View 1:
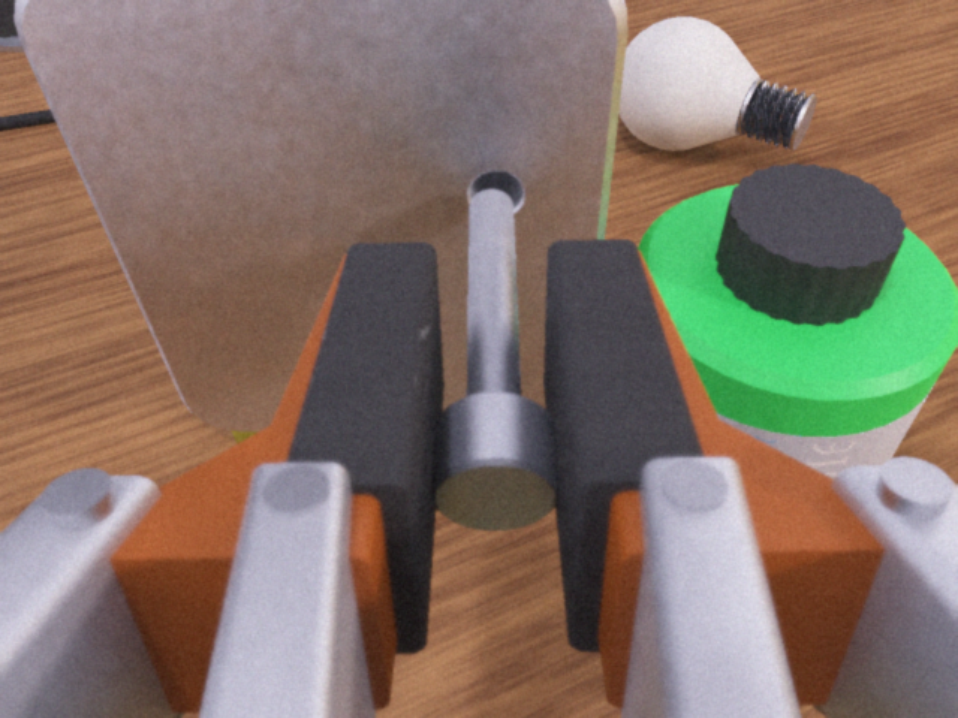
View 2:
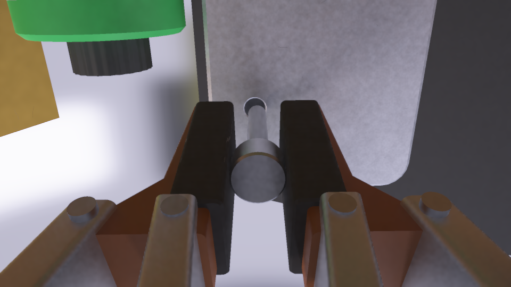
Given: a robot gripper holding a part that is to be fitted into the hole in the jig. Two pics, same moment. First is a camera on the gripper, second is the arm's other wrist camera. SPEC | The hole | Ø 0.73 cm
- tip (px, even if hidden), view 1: (491, 203)
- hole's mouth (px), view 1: (496, 194)
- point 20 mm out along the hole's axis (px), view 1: (498, 294)
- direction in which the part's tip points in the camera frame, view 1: [-0.01, -0.73, 0.69]
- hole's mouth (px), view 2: (254, 108)
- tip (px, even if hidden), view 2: (257, 113)
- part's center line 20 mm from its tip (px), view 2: (257, 134)
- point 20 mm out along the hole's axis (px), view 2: (254, 128)
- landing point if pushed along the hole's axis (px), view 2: (257, 110)
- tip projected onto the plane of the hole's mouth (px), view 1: (491, 190)
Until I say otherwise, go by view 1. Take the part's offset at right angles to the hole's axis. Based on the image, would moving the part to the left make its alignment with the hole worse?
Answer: Yes
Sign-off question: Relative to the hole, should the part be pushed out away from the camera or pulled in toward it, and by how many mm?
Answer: Out away from the camera, 0.7 mm
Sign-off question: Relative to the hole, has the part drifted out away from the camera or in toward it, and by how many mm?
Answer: In toward the camera, 0.7 mm
